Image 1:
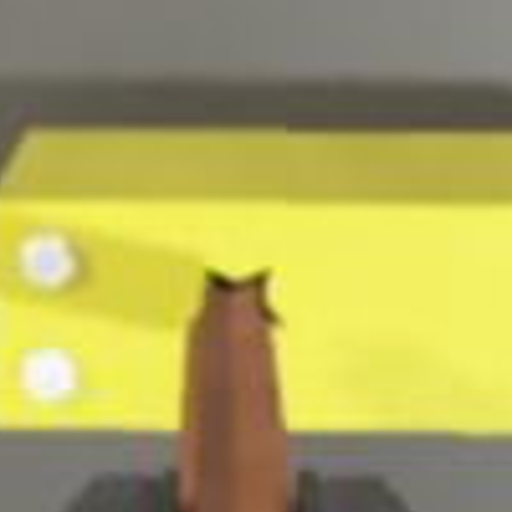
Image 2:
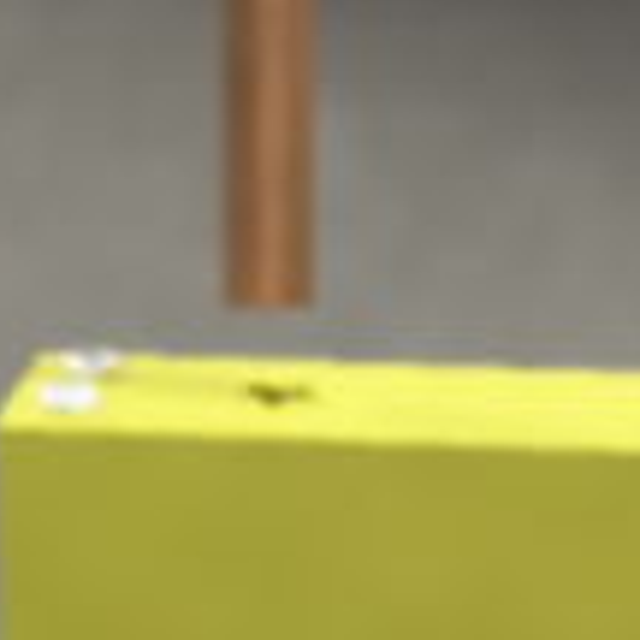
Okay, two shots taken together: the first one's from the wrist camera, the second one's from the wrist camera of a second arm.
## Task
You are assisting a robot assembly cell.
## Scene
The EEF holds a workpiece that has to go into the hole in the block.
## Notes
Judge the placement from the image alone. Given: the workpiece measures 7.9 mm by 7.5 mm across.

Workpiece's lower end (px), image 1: [229, 318]
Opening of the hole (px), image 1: [237, 310]
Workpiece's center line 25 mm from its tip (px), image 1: [231, 381]
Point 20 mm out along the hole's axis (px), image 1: [241, 360]
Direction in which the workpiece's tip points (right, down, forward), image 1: [0.00, -0.17, 0.99]
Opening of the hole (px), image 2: [277, 394]
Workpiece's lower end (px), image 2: [269, 304]
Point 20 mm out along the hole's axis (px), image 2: [279, 168]
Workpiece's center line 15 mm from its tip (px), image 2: [269, 133]
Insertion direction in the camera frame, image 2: [-0.01, 0.95, 0.31]
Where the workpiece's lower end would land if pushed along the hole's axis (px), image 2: [268, 390]
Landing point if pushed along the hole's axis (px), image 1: [228, 300]
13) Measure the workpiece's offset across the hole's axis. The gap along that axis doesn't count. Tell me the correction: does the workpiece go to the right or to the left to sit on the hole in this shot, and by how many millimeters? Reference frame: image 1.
To the right, 0.9 millimeters
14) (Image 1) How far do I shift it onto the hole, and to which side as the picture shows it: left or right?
0.9 mm to the right
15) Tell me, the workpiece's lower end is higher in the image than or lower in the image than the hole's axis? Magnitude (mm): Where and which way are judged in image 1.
0.9 mm higher
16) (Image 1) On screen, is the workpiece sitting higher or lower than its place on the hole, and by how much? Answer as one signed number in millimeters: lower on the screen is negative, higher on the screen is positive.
+0.9 mm
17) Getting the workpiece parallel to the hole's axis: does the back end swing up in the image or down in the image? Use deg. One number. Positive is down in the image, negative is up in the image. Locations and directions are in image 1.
1.1
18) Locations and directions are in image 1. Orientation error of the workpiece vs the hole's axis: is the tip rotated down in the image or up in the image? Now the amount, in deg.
1.1 degrees down
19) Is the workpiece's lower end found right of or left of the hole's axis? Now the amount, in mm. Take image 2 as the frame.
0.8 mm left
